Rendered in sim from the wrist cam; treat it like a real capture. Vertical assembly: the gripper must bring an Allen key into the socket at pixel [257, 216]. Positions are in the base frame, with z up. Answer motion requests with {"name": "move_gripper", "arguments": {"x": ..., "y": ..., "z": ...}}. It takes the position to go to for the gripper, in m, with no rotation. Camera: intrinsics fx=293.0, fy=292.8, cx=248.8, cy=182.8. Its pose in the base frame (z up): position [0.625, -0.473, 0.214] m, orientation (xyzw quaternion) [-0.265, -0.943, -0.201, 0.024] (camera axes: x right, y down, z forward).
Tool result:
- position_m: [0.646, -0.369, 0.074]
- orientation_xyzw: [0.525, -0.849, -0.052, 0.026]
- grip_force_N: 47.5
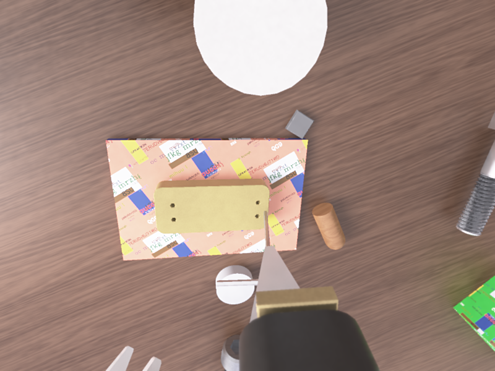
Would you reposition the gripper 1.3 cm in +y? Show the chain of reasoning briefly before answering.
Now at [0.646, -0.369, 0.074]
Move by [0.000, 0.013, 0.000]
x: 0.646 + 0.000 = 0.646
y: -0.369 + 0.013 = -0.356
z: 0.074 + 0.000 = 0.074
=> {"name": "move_gripper", "arguments": {"x": 0.646, "y": -0.356, "z": 0.074}}
